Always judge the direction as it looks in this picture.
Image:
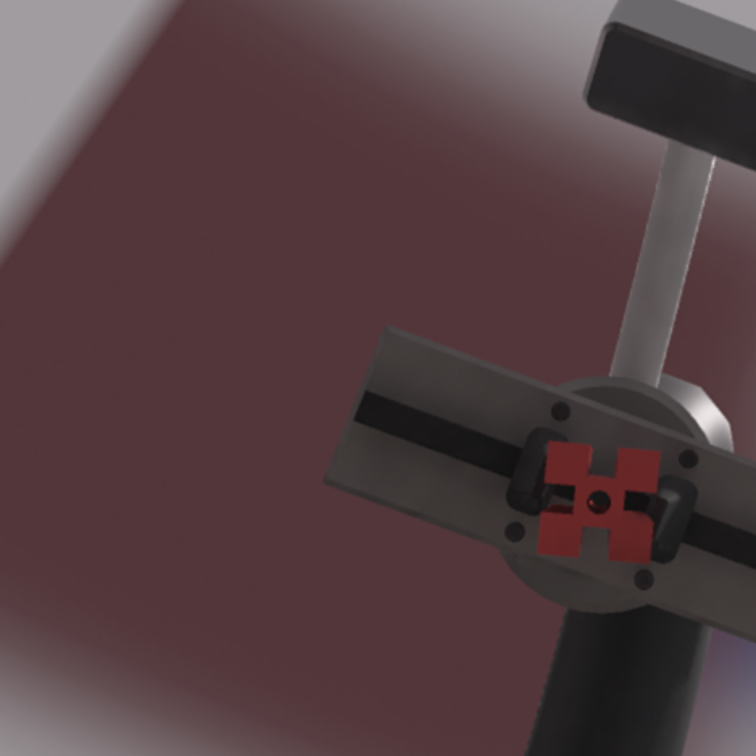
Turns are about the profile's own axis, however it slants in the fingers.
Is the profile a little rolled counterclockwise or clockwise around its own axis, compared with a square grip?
counterclockwise

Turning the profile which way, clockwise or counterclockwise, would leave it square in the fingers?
clockwise
